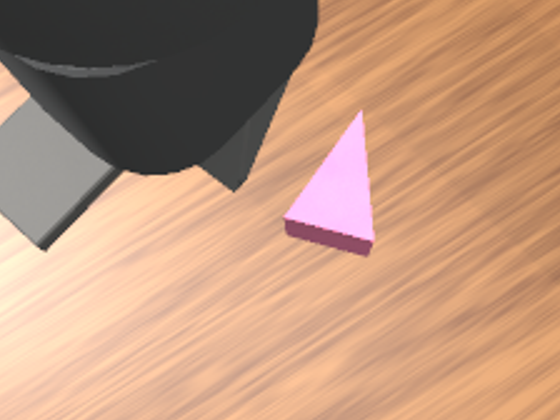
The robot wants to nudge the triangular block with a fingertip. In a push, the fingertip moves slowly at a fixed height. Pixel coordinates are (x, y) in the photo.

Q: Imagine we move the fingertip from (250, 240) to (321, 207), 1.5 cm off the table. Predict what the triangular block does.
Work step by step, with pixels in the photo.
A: In the photo, it goes mostly right.
The center of mass is at (338, 199).
The push's line passes through the center of mass.
Pushing right, through the center of mass, slides it with almost no turn.
Answer: It slides along with almost no turn.
